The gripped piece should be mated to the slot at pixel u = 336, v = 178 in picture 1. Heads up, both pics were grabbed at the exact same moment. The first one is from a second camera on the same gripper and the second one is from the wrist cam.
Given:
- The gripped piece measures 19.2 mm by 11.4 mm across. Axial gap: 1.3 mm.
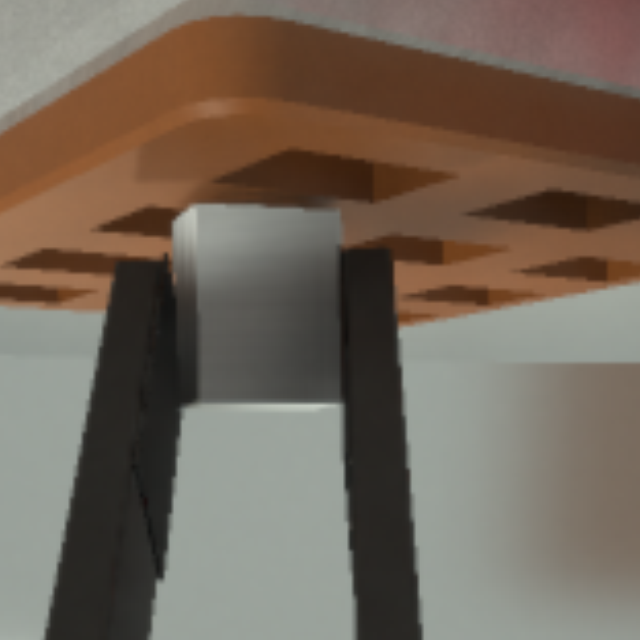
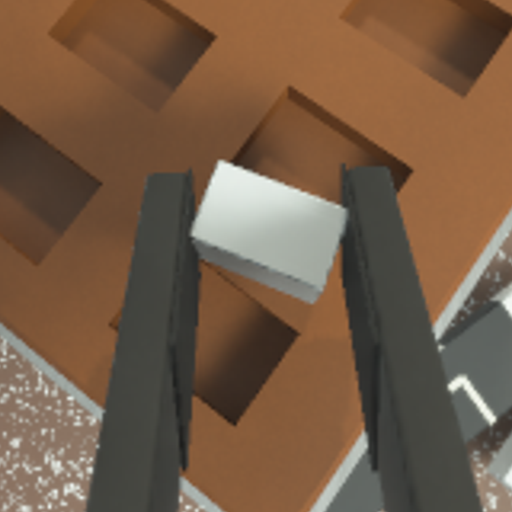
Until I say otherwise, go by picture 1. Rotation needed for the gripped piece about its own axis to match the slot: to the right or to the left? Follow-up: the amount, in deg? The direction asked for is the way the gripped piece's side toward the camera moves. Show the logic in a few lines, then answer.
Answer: Across its leading end, its midline runs from (183, 210) to (325, 217)
Matched to the slot, that would run from (191, 206) to (316, 221)
So it's rolled about 15° to the left
Final answer: 15 deg right
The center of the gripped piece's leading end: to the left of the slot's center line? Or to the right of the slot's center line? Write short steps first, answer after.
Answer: Leading end at (255, 214), slot at (336, 178)
Gap along the axis ≈ 1.3 mm
Pushed straight in, it lands at (255, 204)
Its miss has a component of 81.1 px to the left
Scale that way ≈ 8.04 px/mm
Offset = 81.1 / 8.04 = 10.1 mm
Final answer: Left
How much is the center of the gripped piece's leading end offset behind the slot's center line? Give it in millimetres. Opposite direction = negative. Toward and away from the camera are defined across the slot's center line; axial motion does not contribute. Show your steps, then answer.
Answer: Leading end at (255, 214), slot at (336, 178)
Gap along the axis ≈ 1.3 mm
Pushed straight in, it lands at (255, 204)
Its miss has a component of 23.9 px away from the viewer
Scale that way ≈ 1.84 px/mm
Offset = 23.9 / 1.84 = 13.0 mm
Final answer: 13.0
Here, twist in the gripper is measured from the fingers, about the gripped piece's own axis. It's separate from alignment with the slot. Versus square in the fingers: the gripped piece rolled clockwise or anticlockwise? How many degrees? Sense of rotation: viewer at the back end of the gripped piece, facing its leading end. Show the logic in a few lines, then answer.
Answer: Across its leading end, its midline runs from (183, 210) to (325, 217)
Square in the fingers, that would run from (181, 217) to (329, 211)
So it's rolled about 23° clockwise
Final answer: 23 deg clockwise
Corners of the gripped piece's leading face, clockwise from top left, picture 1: (172, 219), (195, 200), (341, 208), (310, 226)
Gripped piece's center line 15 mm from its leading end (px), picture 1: (258, 328)
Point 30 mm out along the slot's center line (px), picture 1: (344, 427)
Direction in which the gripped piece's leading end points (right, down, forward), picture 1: [-0.03, -0.99, 0.12]
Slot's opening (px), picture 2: (203, 329)
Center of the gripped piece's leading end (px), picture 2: (268, 247)
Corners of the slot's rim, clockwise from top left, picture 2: (173, 237), (300, 333), (234, 427), (107, 324)
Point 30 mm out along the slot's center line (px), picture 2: (188, 319)
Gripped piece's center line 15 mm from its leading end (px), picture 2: (268, 234)
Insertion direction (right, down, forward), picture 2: [0.09, 0.31, 0.95]
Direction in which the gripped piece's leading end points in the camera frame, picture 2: [0.09, 0.31, 0.95]
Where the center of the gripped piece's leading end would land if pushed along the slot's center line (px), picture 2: (268, 248)
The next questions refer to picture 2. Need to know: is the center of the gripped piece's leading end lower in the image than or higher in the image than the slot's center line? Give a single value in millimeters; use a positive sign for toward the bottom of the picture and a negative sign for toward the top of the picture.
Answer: -12.6
